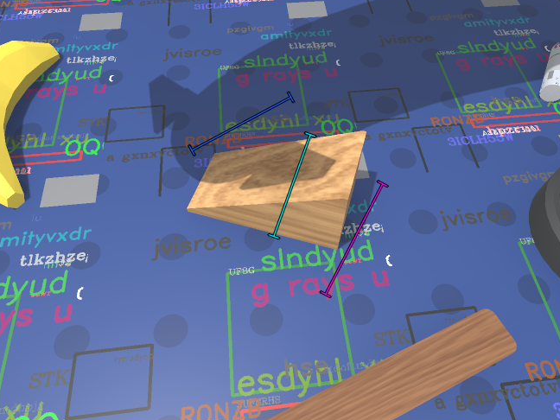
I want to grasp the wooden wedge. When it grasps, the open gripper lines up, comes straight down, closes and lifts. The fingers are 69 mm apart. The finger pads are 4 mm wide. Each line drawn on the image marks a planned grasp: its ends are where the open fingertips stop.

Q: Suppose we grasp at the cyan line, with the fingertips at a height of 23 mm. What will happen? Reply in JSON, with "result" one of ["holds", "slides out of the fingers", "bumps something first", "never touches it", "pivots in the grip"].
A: {"result": "holds"}
